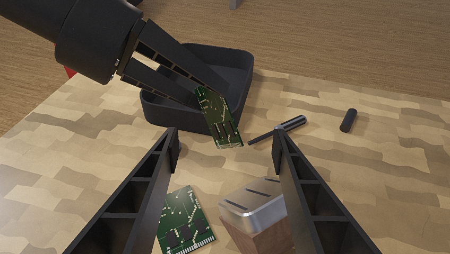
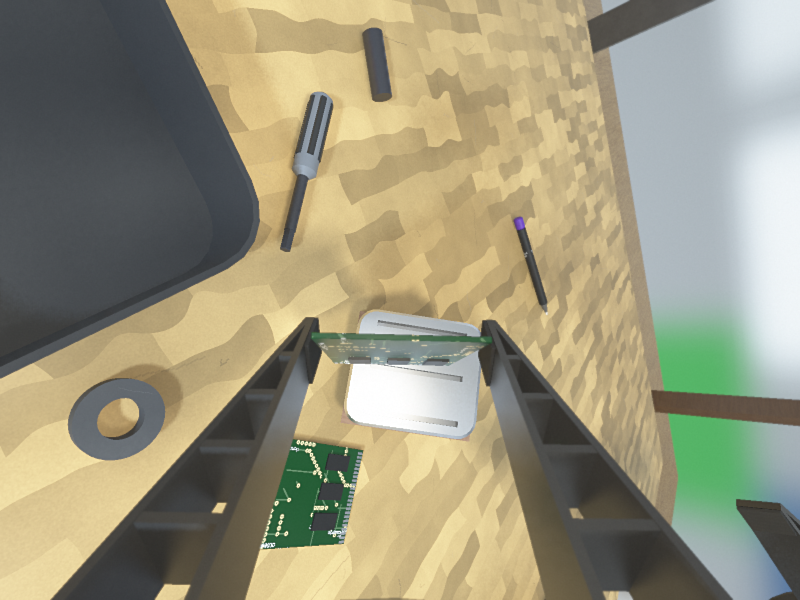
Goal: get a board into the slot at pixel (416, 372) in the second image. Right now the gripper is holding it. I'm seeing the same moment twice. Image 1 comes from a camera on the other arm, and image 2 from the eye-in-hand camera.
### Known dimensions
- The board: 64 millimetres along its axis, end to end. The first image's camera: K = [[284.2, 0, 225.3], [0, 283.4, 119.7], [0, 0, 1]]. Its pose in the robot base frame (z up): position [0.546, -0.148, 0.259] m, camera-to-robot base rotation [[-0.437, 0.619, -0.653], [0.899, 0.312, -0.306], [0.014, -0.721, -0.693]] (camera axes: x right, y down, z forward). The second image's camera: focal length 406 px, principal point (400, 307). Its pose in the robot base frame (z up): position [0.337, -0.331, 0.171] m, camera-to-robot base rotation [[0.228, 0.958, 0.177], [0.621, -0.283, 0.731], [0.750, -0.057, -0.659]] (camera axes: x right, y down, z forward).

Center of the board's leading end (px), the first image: (229, 147)
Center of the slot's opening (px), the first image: (255, 192)
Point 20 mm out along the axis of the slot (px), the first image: (247, 171)
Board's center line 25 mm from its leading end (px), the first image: (220, 122)
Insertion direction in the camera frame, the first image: [0.36, 0.93, 0.05]
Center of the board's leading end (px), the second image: (391, 362)
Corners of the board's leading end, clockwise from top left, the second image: (335, 359), (447, 362), (447, 365), (335, 363)
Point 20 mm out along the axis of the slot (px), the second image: (421, 368)
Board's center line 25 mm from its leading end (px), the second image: (395, 355)
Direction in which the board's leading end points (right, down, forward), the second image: [-0.06, 0.24, 0.97]
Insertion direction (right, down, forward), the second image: [-0.07, 0.24, 0.97]
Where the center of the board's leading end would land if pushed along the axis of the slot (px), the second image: (387, 371)
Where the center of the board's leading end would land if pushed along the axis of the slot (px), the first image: (246, 190)

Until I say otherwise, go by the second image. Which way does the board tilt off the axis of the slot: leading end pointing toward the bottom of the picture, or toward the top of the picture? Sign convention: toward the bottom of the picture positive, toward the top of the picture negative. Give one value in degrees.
-0.1

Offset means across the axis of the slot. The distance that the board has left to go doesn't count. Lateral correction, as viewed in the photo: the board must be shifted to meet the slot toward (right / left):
Right

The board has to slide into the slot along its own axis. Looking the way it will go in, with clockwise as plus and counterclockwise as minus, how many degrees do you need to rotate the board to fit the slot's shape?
+7.4°

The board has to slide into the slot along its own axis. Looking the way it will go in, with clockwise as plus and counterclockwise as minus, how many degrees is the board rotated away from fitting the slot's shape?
-7.4°
